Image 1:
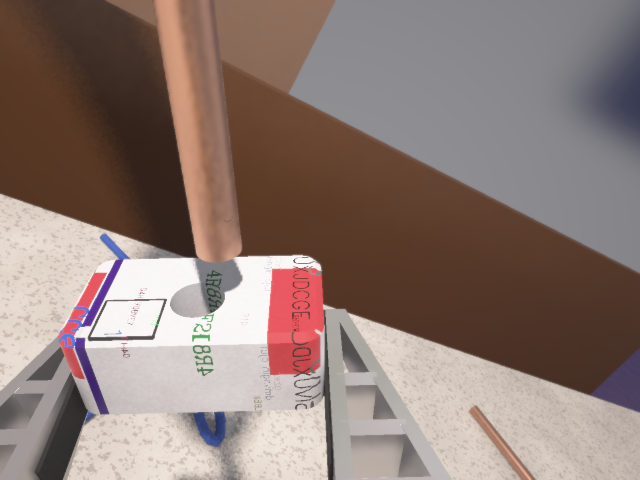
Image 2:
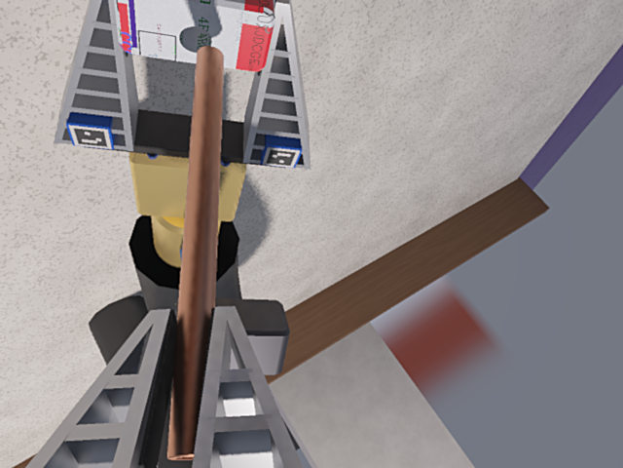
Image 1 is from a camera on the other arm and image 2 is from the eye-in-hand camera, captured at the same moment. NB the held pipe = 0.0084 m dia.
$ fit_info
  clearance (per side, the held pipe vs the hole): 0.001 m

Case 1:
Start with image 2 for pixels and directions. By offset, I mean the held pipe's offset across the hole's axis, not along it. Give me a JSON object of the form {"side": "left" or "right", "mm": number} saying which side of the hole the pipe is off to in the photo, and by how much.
{"side": "right", "mm": 4.9}
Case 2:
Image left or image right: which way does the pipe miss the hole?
Image right
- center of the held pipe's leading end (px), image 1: (219,249)
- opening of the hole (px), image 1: (197,299)
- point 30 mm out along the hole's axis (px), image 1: (170,153)
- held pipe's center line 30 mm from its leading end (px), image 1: (196,86)
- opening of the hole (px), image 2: (195,40)
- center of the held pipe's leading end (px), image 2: (210,56)
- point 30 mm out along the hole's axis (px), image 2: (190,111)
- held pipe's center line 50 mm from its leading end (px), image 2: (202,193)
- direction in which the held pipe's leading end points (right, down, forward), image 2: [-0.05, -0.89, 0.46]
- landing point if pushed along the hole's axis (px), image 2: (211,35)
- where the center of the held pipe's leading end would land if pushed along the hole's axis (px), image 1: (225,289)
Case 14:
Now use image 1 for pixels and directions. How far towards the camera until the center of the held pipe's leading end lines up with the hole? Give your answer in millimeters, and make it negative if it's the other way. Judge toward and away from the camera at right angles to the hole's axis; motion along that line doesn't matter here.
1.6
